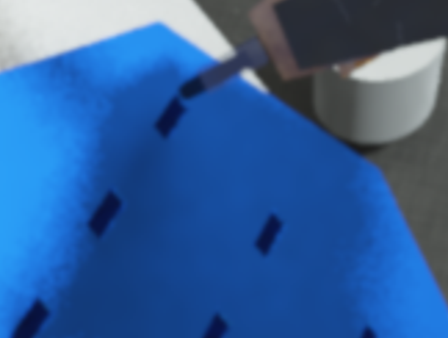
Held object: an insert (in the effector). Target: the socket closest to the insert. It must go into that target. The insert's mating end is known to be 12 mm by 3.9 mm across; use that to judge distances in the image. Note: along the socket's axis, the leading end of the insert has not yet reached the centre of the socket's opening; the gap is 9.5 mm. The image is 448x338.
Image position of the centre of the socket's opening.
(171, 117)
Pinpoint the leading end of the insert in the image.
(191, 89)
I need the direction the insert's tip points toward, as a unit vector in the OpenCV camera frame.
[-0.67, 0.41, 0.62]
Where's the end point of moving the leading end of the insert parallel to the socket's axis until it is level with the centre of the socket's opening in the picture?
(161, 105)
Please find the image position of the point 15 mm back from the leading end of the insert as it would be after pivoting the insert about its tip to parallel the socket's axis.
(239, 62)
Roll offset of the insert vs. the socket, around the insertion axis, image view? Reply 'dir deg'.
cw 18
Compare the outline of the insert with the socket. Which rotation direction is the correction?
Counterclockwise
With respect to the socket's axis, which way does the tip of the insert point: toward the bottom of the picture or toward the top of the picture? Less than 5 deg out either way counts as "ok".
ok
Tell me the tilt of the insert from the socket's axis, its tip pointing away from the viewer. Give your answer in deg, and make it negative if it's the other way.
0
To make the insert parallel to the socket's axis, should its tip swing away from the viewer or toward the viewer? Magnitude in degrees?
0 deg
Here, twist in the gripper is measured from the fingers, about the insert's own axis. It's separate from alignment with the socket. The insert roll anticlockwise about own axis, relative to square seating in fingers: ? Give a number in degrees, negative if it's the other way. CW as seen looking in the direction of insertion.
0
